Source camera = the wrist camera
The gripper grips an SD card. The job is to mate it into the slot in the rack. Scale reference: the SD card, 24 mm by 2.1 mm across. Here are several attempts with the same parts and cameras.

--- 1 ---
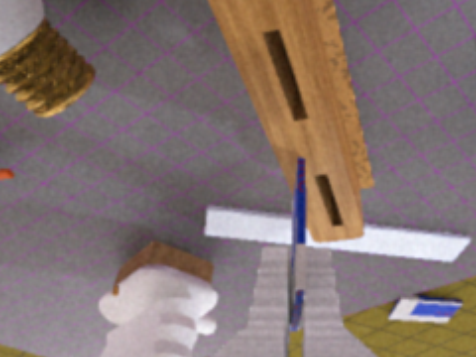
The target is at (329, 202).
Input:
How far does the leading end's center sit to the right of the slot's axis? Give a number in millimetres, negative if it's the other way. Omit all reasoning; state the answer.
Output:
-8.6
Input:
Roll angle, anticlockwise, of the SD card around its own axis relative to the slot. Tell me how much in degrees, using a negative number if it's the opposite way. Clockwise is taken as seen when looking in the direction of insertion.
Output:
-18
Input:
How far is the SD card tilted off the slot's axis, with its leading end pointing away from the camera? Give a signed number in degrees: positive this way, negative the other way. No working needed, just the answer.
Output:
-2
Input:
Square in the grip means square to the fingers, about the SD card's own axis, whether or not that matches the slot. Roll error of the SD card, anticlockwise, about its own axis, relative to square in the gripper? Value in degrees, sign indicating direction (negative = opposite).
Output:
-5

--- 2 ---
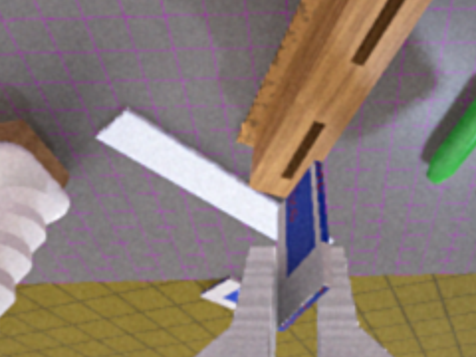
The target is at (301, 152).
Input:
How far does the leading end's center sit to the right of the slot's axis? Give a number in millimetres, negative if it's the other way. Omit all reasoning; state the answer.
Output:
-1.1
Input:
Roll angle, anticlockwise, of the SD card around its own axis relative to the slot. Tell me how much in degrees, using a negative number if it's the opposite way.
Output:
-3
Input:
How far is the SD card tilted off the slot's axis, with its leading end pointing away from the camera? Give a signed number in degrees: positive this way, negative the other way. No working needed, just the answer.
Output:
-1
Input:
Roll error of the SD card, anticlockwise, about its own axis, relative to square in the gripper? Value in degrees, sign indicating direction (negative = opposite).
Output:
-26

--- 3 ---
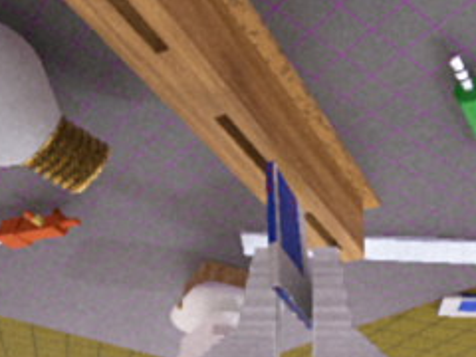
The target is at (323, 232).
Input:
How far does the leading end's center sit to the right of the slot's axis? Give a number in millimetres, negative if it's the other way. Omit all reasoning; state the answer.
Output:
-11.6
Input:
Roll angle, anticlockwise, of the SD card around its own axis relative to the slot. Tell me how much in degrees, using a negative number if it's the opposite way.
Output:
-7
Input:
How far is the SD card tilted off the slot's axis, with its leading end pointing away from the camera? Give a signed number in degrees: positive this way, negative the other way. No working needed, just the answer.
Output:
4
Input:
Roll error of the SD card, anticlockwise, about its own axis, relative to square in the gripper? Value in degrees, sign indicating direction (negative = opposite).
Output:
19

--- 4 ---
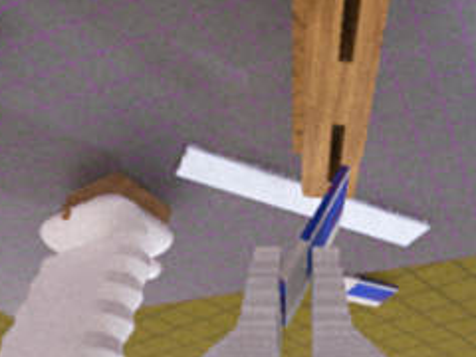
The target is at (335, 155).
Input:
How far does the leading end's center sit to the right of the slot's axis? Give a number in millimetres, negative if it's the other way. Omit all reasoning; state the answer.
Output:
1.7
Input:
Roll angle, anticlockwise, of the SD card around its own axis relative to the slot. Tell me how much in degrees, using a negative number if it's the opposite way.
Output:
0
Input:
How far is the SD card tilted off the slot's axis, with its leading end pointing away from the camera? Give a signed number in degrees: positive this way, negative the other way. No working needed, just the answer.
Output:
3
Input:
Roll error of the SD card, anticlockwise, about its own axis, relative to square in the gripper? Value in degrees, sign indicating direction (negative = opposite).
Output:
-2

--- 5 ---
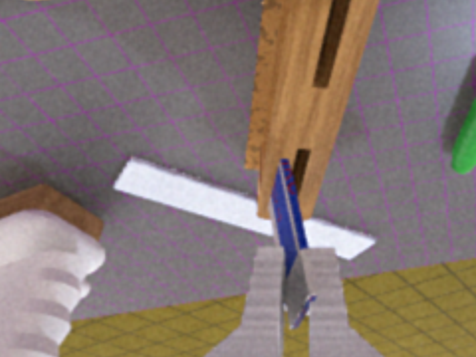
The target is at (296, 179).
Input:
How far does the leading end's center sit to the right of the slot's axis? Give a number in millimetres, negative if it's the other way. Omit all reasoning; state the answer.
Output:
-5.2
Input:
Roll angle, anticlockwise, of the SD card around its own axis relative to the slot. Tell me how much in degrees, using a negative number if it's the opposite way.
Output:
-1
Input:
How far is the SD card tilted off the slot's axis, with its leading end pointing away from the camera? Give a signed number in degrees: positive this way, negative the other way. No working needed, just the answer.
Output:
-6
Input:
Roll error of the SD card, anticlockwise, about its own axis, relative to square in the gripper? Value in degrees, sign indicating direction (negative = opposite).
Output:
-11

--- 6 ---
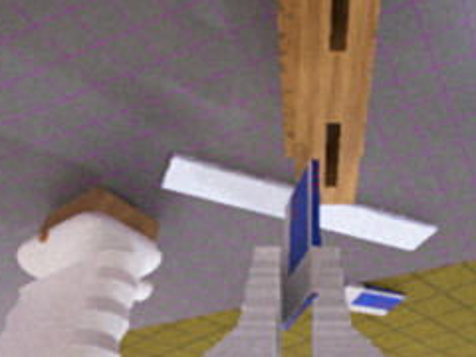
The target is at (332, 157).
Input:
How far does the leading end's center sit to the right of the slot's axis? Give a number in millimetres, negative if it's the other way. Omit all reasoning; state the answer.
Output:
-8.3
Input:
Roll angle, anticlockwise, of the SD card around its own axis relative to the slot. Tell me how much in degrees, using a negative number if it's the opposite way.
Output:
-18
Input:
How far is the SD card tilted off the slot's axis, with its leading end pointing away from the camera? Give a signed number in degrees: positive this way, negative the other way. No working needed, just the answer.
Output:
-3
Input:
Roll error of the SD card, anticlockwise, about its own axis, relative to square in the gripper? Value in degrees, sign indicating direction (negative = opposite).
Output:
-18

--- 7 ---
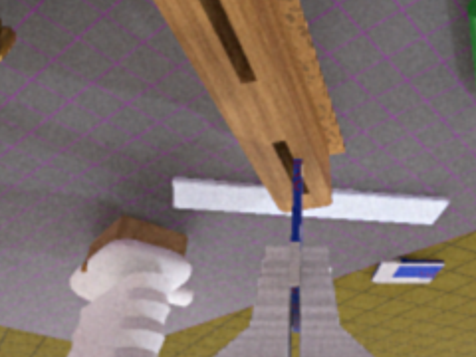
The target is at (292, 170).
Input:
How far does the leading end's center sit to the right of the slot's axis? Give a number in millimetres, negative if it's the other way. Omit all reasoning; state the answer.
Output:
1.6
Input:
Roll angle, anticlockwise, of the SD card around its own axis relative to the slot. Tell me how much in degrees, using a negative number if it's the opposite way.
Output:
-14
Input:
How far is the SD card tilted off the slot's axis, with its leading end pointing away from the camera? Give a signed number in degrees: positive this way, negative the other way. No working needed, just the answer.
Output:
4
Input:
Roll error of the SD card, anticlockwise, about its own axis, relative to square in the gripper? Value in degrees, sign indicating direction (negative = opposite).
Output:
0
